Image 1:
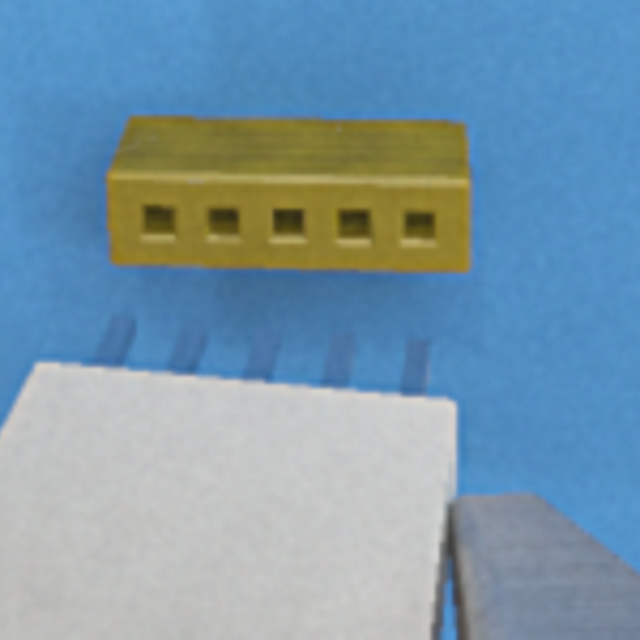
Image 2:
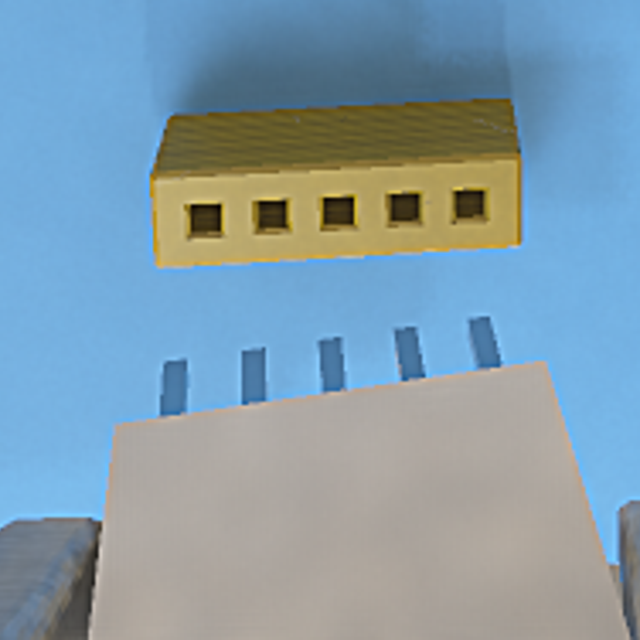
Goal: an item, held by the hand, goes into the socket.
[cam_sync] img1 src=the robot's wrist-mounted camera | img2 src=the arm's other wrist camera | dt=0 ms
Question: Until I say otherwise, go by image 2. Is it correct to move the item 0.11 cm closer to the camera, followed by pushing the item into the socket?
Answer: No. Swing the item's tail end 6° left, pivoting on its leading end. Then make that move, and slide it straight in.
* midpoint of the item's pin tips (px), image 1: (269,336)
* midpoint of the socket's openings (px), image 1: (287,225)
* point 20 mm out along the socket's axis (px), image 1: (259,415)
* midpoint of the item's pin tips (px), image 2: (330,348)
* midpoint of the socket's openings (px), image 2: (338,213)
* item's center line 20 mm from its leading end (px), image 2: (352,596)
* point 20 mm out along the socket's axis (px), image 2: (326,398)
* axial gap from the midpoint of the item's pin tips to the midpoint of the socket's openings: 1.40 cm
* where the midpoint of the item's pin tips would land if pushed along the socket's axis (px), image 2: (338,225)
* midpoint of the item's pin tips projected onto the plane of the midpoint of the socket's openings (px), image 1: (287,213)
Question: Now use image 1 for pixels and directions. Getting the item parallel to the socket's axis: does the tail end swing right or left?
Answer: right
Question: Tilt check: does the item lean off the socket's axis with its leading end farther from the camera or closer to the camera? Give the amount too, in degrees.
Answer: closer, 1°
